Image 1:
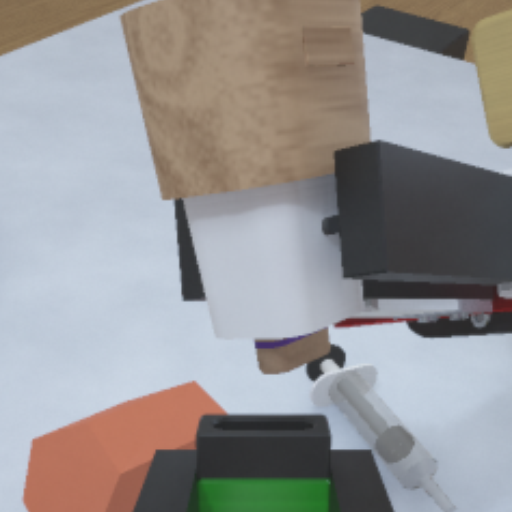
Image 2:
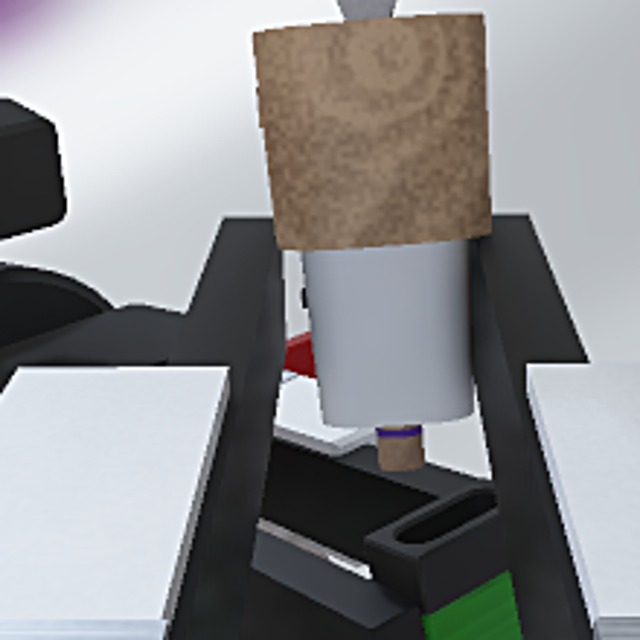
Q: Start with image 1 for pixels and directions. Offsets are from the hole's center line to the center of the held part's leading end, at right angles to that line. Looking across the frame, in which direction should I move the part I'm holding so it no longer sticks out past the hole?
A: To the left.
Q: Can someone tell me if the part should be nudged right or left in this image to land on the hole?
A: It should be nudged left.
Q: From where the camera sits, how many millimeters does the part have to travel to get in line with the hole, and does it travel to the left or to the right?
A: 5 mm, to the left
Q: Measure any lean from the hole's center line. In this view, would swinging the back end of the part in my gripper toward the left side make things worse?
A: Yes
